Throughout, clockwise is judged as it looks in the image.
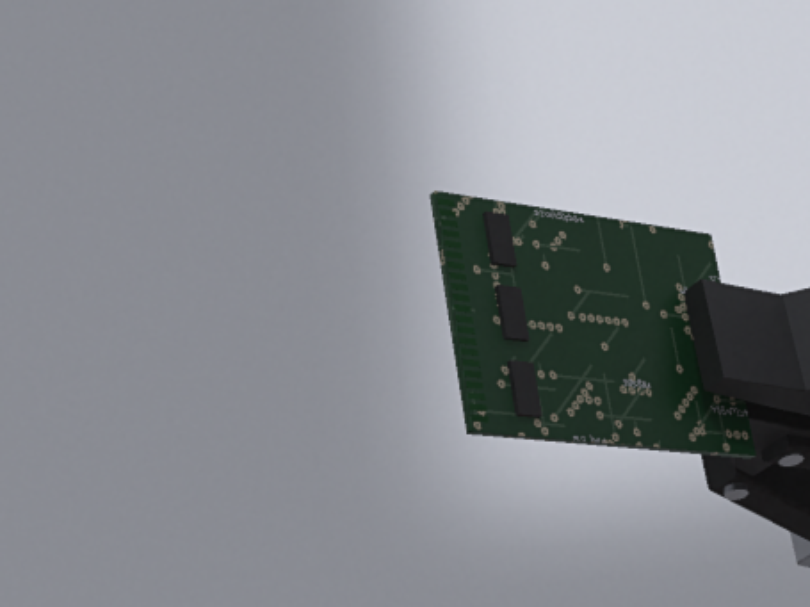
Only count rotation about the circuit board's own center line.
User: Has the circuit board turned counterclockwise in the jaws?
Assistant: no
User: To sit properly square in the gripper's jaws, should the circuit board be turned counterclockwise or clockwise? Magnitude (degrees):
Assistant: counterclockwise, 9°
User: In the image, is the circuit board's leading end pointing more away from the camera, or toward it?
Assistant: toward
